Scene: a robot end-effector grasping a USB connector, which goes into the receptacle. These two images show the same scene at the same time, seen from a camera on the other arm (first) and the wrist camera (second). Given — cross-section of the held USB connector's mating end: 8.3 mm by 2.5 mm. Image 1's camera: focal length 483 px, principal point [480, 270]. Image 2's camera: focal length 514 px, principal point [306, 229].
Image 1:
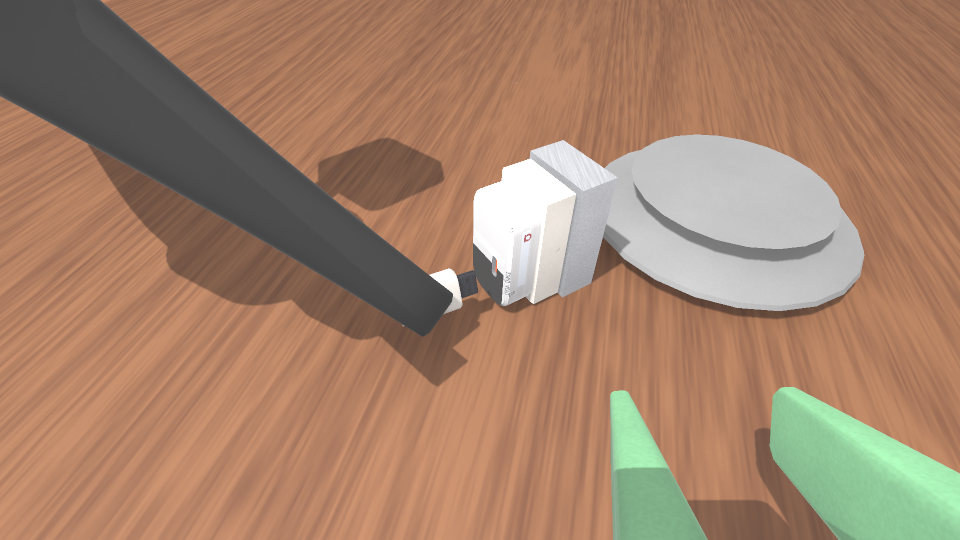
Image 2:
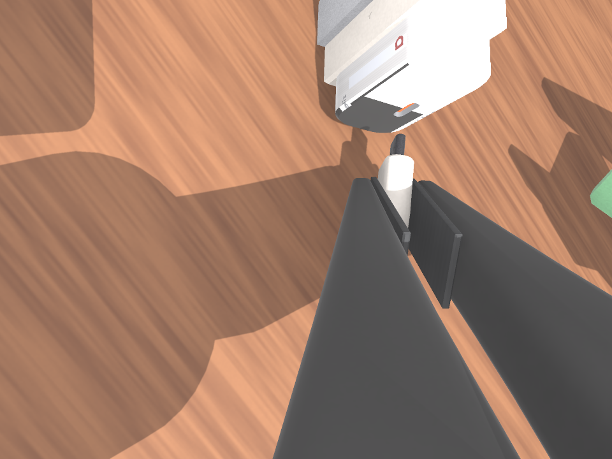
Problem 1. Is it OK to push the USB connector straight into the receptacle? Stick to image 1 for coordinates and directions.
Not yet. Swing the USB connector's tail end 5 deg down in the image and 3 deg closer to the camera, pivoting on its leading end. Roll it 24 deg clockwise, as seen from its tail end. Shift the USB connector 2 mm up in the image and 3 mm closer to the camera. Then guide it straight in.
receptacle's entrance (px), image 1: [494, 266]
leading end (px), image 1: [475, 281]
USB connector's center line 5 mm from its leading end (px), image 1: [461, 286]
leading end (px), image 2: [397, 140]
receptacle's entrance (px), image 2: [406, 110]
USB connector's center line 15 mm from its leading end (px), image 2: [393, 193]
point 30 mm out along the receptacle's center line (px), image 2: [406, 222]
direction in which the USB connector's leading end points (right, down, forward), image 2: [0.13, -0.95, 0.27]
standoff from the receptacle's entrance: 7 mm
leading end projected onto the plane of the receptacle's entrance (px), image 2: [398, 114]
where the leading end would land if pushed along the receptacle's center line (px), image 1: [493, 273]
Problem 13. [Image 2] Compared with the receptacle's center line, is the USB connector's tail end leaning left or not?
yes
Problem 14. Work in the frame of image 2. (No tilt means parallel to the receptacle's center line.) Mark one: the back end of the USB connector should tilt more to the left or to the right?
right
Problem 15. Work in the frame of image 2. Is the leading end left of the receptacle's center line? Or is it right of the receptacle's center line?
left
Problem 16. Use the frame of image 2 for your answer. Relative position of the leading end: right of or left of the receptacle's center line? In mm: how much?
left, 2 mm
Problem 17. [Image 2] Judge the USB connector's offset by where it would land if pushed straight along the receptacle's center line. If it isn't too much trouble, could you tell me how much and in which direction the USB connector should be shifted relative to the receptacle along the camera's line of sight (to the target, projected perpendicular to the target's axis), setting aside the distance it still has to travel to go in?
3 mm toward the camera
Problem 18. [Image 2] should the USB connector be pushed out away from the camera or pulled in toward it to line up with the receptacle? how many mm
pulled in toward the camera, 3 mm
